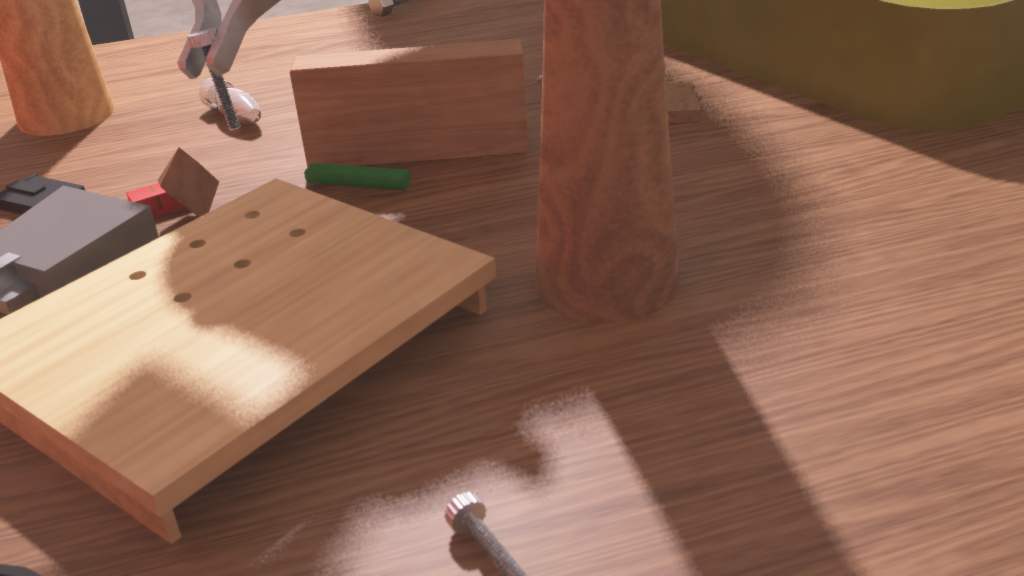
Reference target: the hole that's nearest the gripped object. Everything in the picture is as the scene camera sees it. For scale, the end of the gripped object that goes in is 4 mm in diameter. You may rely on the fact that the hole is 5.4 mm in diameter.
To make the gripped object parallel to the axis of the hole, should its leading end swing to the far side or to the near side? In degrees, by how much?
11° to the far side
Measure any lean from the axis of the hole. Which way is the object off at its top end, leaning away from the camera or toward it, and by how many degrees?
Away from the camera, 11°
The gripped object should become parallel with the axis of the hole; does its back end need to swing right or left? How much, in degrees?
6° right
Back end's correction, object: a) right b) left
a
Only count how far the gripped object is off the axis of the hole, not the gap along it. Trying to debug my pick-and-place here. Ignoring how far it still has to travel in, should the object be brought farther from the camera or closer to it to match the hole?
Closer
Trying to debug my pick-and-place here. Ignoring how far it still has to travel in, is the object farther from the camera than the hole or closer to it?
Farther
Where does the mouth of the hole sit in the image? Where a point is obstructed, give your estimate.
[252, 214]
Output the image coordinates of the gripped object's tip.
[235, 128]
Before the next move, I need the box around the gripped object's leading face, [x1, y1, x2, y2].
[229, 126, 241, 130]
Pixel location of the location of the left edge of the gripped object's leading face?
[229, 130]
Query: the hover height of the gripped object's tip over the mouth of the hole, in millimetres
29.9
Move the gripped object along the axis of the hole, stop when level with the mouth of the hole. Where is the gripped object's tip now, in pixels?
[253, 209]
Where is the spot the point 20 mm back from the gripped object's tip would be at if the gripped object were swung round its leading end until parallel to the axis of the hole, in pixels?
[222, 70]
